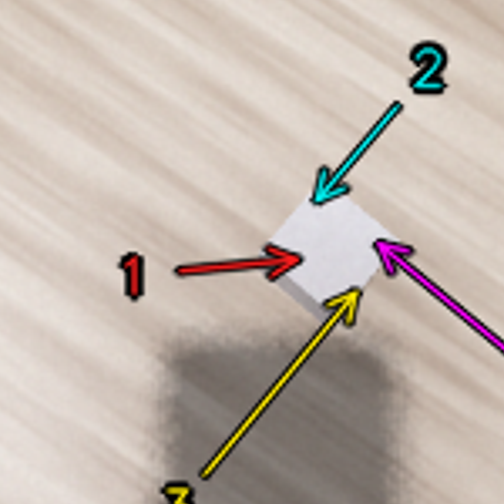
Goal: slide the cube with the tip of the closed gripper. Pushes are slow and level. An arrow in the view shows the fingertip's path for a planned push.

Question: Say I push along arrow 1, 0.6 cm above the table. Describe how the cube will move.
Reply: It slides along with almost no turn.
